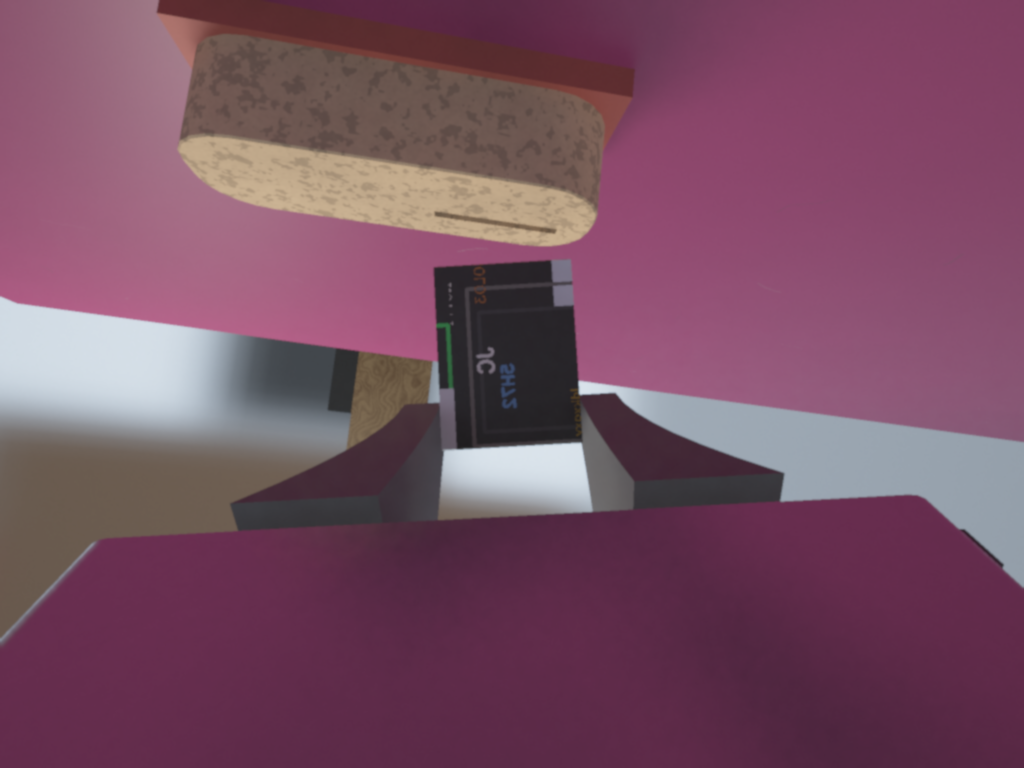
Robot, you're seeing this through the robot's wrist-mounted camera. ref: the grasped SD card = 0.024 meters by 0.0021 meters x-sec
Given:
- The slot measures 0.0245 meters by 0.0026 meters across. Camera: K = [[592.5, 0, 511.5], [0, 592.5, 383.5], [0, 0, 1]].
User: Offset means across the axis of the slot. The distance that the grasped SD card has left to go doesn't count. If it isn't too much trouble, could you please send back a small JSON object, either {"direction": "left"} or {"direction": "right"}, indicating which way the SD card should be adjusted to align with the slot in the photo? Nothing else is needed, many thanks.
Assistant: {"direction": "left"}
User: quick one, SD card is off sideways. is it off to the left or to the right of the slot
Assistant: to the right
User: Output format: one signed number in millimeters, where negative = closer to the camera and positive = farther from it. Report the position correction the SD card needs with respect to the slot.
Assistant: 12
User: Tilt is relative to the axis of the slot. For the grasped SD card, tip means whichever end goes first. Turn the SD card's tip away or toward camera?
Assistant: away
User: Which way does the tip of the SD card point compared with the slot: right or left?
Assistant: Left
